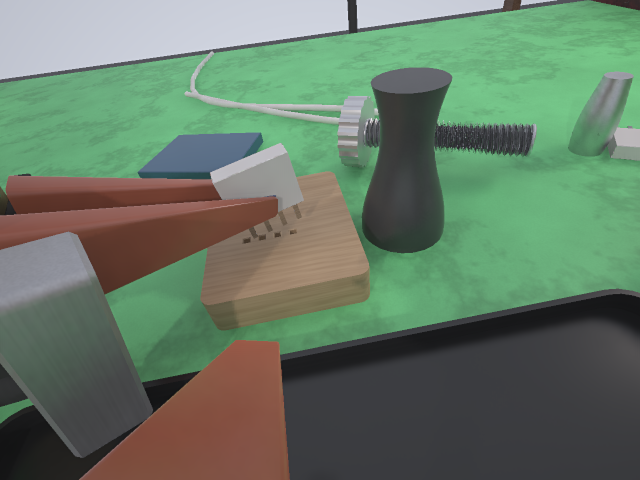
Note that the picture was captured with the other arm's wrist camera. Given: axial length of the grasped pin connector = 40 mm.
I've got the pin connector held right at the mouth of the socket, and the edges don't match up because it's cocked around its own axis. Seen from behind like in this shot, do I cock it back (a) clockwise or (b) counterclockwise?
a
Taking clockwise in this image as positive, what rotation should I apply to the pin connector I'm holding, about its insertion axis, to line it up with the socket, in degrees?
+12°
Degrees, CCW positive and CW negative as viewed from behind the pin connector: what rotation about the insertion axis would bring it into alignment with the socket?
-12°
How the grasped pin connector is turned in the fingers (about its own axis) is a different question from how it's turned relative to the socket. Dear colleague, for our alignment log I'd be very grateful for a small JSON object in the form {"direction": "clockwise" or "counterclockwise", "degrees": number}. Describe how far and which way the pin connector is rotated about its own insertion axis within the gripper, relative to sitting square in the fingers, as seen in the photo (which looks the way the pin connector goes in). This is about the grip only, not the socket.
{"direction": "clockwise", "degrees": 9}
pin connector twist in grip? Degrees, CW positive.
+9°
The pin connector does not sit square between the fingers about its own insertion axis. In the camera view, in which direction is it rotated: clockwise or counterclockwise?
Clockwise
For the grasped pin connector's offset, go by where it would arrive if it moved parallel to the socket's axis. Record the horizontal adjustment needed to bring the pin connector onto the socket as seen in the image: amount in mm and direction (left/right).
5.1 mm left
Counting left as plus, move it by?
5.1 mm
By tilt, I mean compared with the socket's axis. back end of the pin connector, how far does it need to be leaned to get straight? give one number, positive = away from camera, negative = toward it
+4°
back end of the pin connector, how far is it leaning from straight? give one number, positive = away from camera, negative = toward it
-4°
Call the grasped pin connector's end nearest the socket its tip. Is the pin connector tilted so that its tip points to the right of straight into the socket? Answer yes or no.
yes
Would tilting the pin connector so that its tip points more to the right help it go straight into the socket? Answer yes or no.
no
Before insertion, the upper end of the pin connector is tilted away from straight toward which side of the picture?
Left
